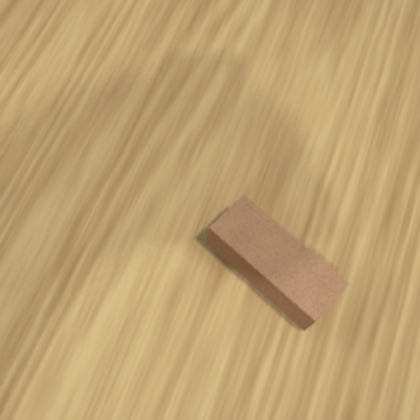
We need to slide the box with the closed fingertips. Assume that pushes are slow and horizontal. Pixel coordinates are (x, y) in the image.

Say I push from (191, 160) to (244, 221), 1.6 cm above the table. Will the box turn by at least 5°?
No.
